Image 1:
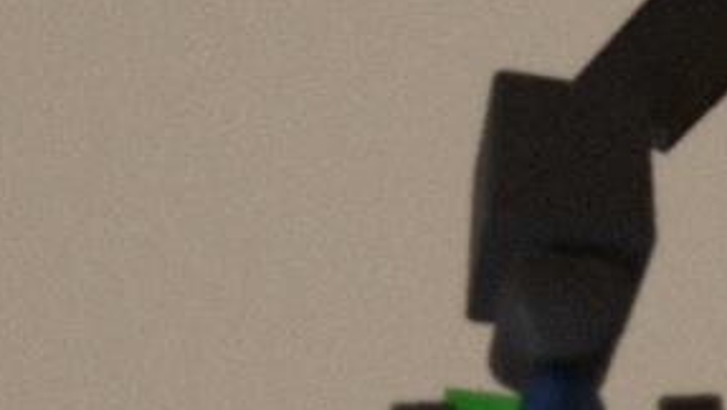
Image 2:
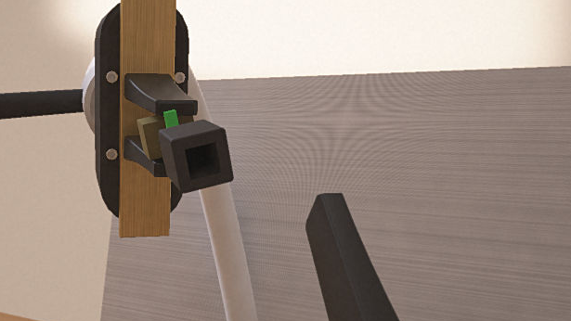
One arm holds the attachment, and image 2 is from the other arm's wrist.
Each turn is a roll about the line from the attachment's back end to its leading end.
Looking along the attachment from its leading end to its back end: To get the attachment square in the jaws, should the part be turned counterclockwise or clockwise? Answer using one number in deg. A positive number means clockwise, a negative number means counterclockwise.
+13
